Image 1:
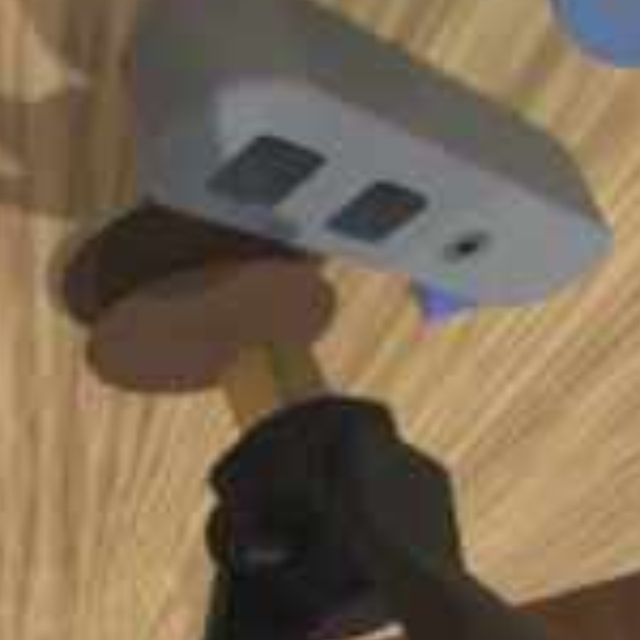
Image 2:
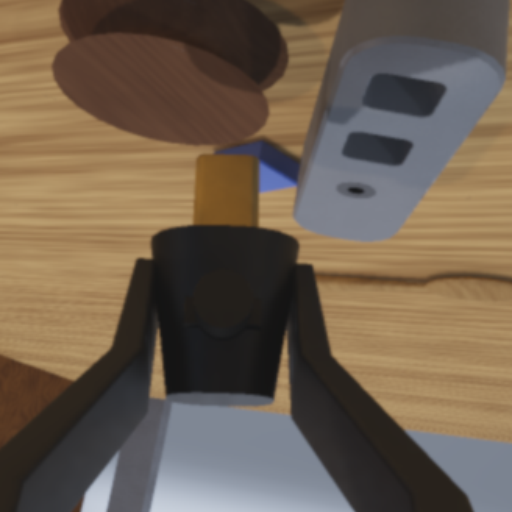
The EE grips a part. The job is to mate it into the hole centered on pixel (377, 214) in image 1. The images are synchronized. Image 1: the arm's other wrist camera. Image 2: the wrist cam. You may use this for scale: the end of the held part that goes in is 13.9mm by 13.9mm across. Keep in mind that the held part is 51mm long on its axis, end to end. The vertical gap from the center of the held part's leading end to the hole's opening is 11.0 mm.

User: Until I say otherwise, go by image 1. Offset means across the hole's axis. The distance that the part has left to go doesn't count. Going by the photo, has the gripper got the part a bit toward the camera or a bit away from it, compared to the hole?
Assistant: A bit away from the camera, 19 mm.
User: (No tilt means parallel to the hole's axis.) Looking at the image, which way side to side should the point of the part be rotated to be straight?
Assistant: Right
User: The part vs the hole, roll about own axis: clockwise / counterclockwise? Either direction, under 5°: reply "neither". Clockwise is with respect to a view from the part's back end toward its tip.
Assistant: neither
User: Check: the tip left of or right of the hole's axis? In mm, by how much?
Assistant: 26 mm left
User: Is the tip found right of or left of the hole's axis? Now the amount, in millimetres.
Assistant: 26 mm left
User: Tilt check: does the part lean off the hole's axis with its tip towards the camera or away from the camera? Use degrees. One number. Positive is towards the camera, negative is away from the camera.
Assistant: -5.2
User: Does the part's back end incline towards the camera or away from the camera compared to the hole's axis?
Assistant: Towards
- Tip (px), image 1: (264, 362)
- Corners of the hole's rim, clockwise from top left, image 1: (318, 227), (379, 178), (434, 201), (375, 246)
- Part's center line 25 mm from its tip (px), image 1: (314, 479)
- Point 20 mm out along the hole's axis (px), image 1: (413, 314)
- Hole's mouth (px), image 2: (376, 149)
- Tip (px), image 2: (227, 166)
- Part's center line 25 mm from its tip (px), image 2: (224, 275)
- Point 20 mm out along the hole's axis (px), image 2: (366, 231)
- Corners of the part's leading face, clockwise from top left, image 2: (197, 153), (258, 155), (256, 178), (198, 176)
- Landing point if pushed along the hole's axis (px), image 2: (236, 122)
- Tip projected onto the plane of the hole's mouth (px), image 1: (250, 310)
